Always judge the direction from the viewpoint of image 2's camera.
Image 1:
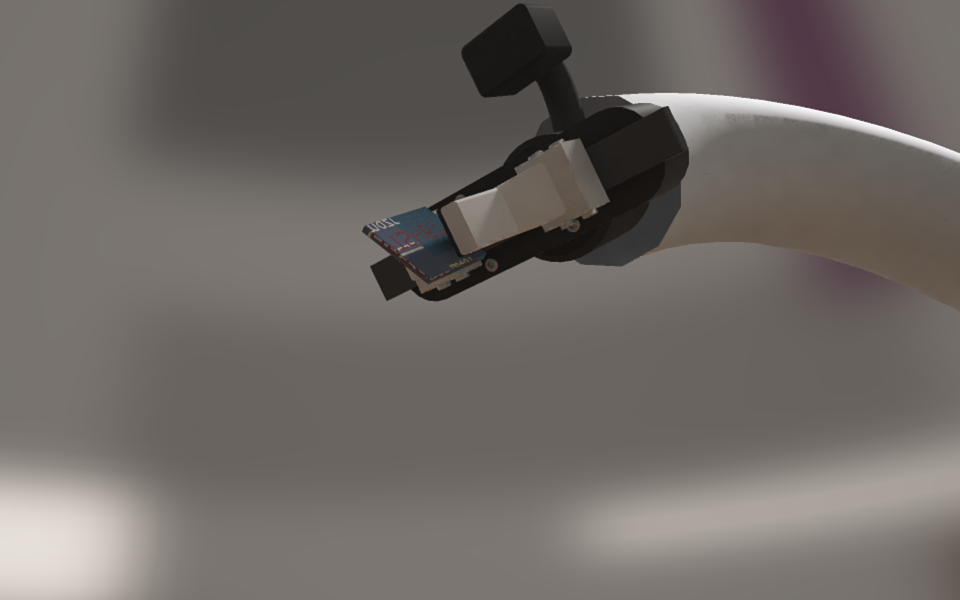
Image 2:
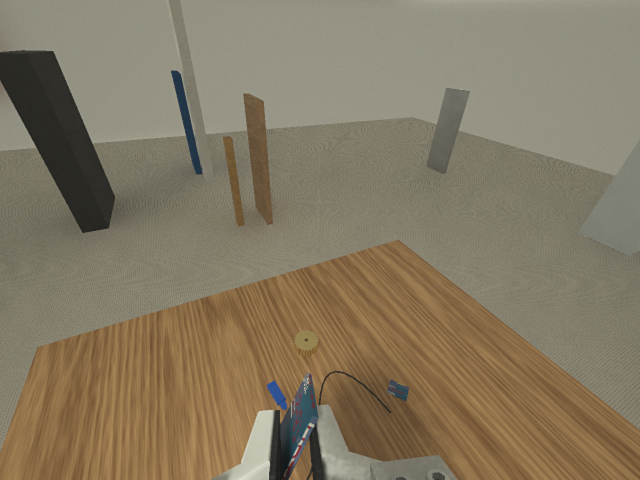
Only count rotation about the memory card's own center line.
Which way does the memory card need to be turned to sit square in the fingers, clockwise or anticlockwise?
anticlockwise
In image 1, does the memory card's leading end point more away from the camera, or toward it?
toward
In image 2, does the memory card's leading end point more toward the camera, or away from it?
away
